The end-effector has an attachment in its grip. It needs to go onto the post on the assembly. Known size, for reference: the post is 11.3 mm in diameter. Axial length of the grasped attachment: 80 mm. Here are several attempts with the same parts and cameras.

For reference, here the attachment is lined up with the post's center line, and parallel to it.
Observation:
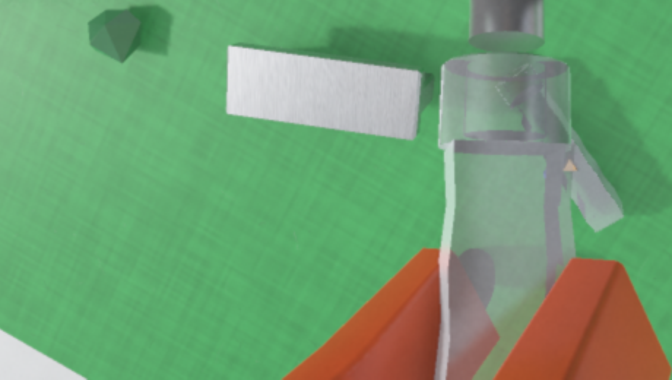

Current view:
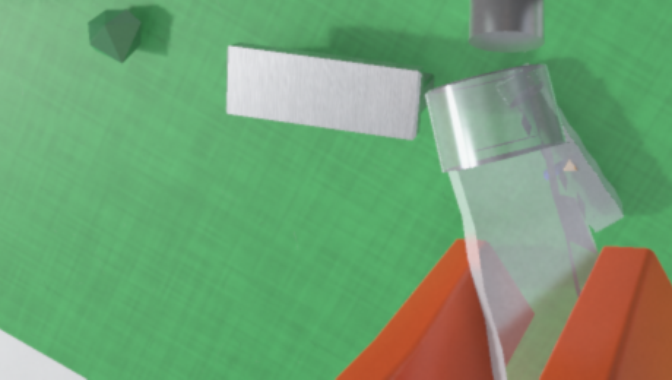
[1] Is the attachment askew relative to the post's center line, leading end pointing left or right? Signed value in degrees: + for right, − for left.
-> -15
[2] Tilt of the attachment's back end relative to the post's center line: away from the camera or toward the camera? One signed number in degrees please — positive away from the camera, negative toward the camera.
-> +8
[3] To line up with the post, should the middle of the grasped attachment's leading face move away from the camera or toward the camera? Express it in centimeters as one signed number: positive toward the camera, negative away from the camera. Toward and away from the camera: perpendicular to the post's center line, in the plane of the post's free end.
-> +0.3

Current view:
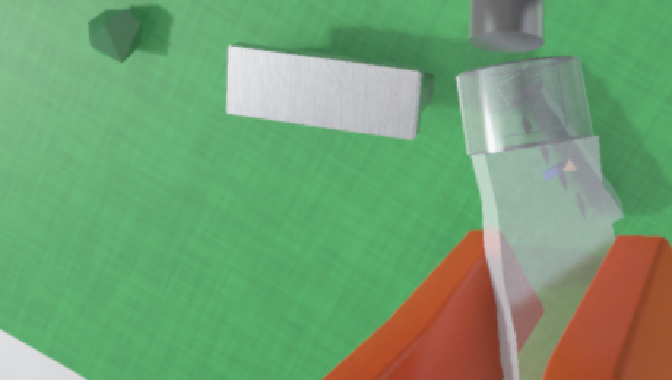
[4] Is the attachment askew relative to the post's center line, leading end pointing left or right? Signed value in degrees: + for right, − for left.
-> -10
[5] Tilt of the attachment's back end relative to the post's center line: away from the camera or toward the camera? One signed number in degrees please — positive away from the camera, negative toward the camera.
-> +8
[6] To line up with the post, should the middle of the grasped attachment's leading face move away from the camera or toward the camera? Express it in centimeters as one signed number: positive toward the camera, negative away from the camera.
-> +0.2

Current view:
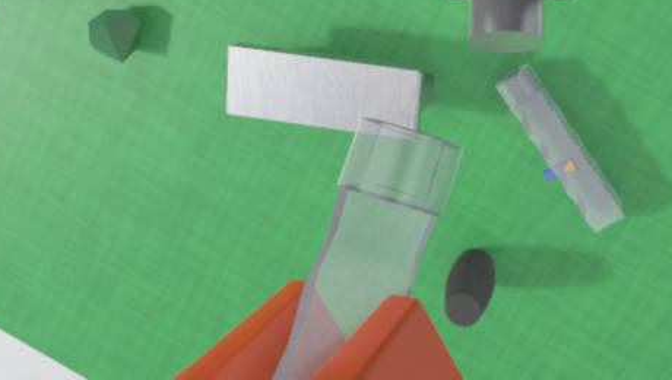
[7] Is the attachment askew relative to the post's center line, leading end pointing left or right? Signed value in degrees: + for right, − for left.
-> +15
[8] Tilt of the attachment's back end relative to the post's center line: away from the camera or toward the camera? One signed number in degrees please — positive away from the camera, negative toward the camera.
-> +3
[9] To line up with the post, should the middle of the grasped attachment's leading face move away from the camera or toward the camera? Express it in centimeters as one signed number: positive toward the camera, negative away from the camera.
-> +2.2

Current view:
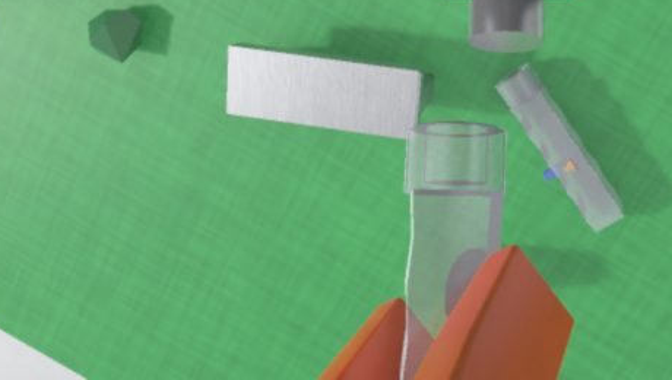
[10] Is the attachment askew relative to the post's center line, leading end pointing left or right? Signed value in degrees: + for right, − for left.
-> 0
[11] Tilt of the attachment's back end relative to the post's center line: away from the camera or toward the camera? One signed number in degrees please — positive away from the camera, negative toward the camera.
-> -1
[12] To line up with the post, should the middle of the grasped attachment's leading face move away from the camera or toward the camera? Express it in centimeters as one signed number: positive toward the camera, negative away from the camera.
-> +3.0
